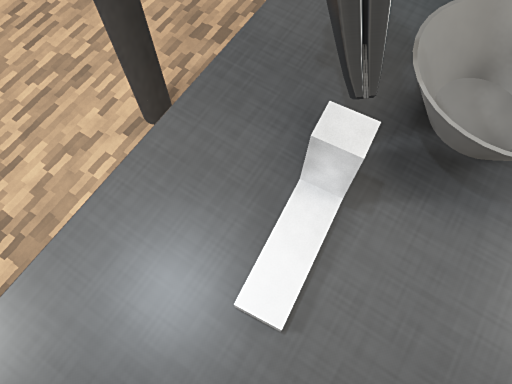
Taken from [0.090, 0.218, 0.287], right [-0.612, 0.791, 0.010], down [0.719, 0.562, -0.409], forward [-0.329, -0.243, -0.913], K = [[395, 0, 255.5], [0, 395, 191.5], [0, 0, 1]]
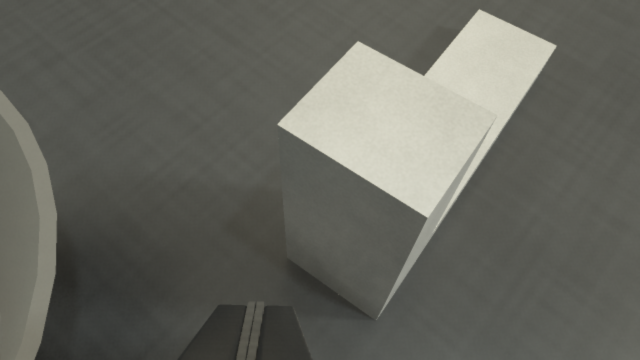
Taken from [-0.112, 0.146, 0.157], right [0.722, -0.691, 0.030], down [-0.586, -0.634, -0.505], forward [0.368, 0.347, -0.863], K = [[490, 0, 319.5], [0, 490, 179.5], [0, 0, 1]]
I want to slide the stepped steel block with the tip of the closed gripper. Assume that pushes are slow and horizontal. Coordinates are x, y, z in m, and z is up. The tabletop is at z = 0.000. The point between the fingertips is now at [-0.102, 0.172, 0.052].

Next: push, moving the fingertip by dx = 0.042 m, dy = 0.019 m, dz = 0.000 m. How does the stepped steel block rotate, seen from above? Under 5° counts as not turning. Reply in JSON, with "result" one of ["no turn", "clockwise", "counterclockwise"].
{"result": "clockwise"}
